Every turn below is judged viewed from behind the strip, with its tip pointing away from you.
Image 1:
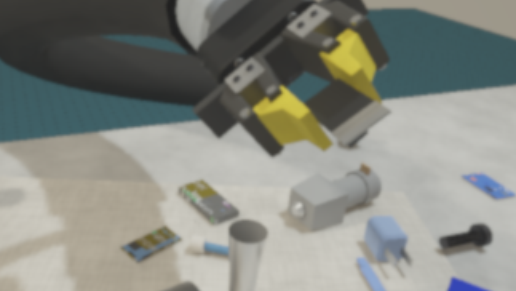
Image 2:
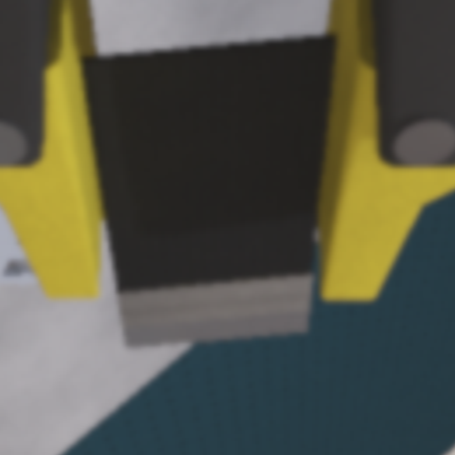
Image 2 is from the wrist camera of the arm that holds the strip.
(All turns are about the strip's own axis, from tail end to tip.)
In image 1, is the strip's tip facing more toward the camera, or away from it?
toward
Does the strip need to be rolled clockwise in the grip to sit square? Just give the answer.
yes
